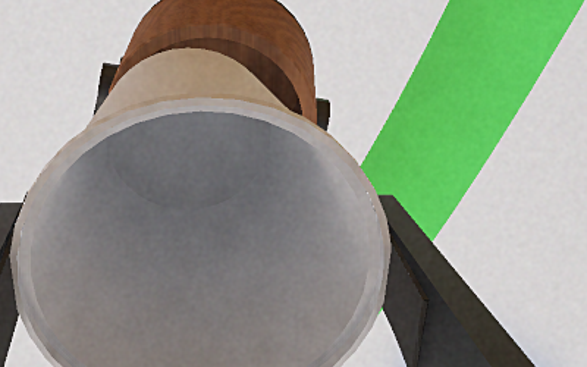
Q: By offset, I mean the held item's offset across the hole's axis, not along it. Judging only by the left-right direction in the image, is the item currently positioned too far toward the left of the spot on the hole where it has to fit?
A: Yes

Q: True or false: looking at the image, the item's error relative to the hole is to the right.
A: False

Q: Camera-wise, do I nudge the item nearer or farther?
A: nearer

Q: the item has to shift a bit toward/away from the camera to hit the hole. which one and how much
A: toward, 1.1 mm

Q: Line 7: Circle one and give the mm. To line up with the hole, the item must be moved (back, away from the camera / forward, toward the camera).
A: Forward, toward the camera, 1.1 mm

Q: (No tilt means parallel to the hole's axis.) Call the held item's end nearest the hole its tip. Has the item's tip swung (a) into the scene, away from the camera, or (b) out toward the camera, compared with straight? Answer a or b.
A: a

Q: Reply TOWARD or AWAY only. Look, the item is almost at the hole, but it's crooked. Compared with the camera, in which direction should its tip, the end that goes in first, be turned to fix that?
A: TOWARD

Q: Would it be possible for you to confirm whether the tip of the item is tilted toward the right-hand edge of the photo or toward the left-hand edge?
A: It is tilted toward the left-hand edge.

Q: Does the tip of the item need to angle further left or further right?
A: Further right
